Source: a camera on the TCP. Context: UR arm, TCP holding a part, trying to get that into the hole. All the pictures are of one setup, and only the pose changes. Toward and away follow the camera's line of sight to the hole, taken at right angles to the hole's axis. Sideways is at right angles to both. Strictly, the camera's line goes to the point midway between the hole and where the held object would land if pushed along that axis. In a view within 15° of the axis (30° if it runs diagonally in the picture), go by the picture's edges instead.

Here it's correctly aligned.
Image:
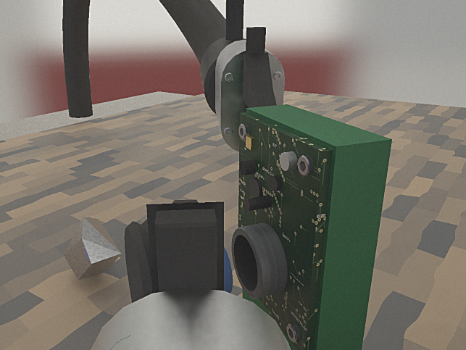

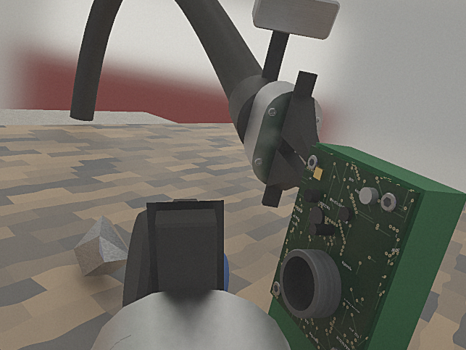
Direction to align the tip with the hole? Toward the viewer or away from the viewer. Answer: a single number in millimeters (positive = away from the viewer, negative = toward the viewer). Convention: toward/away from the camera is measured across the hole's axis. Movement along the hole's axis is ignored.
0.7

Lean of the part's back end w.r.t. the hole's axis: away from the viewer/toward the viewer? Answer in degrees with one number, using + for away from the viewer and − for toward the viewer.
6
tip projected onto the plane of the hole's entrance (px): [298, 278]

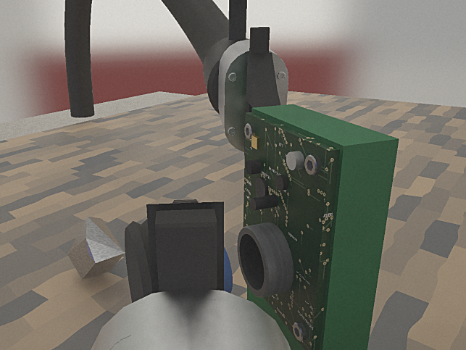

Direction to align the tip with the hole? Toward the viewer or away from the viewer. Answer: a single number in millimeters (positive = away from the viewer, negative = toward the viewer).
0.0

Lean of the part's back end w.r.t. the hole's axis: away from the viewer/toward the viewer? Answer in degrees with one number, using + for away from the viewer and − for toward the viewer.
0
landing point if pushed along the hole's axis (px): [251, 261]

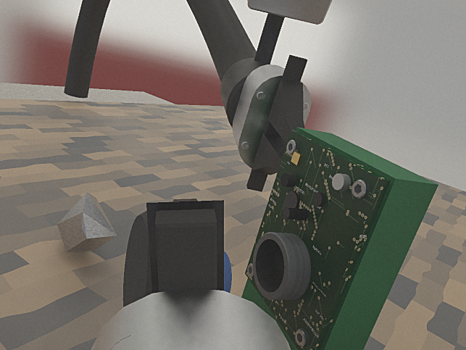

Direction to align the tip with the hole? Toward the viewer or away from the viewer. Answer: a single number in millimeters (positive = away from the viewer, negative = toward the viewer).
3.7

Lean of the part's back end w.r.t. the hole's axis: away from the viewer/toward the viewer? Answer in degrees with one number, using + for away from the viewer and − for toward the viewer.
4
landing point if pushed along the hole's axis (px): [275, 278]

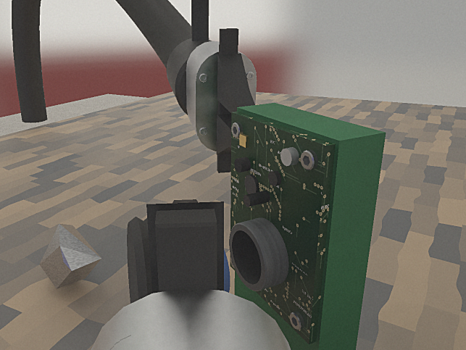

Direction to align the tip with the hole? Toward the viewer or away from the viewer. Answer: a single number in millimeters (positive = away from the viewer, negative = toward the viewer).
2.4

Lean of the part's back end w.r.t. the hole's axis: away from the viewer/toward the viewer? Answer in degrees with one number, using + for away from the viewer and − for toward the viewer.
7
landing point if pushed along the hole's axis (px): [250, 261]

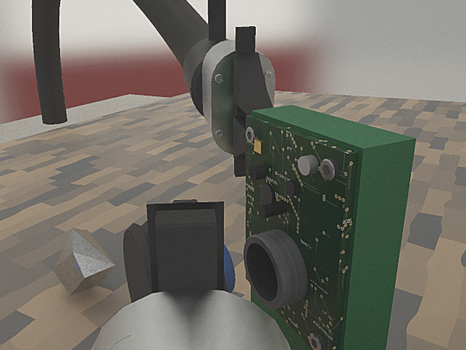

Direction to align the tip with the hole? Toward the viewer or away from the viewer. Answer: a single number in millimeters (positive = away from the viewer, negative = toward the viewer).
-6.7

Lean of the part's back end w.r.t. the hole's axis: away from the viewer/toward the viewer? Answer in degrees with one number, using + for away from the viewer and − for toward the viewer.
-1
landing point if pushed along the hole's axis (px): [247, 258]

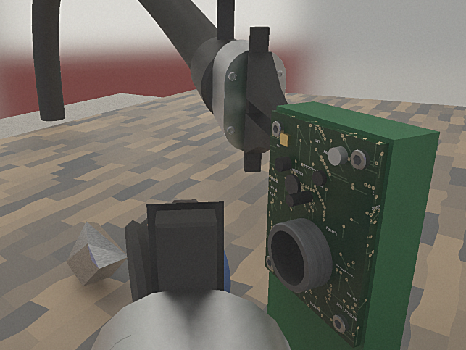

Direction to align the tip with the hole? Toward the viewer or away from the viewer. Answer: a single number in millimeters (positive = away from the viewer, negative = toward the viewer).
-3.2

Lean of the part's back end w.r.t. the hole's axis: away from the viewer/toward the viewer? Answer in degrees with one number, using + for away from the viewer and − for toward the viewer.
7
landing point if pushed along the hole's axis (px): [279, 252]

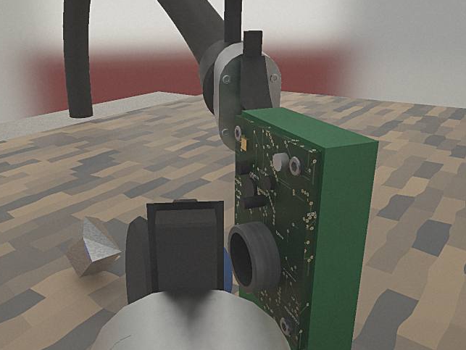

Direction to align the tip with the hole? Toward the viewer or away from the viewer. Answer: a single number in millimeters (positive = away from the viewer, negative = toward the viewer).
4.6

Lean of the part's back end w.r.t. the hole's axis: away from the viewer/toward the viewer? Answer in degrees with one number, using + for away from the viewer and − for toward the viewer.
-3
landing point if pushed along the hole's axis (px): [247, 266]
